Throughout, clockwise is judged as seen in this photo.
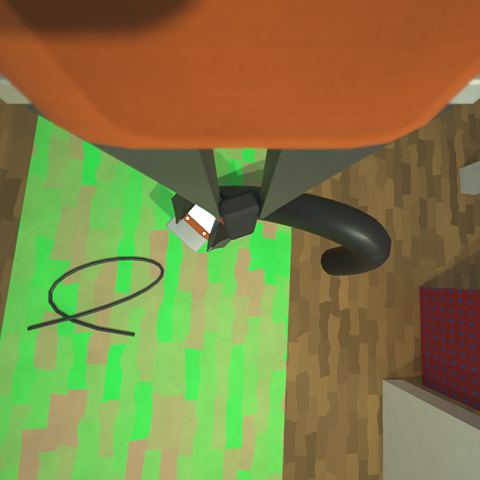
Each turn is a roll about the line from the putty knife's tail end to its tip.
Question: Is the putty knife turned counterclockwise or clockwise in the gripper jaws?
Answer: Counterclockwise
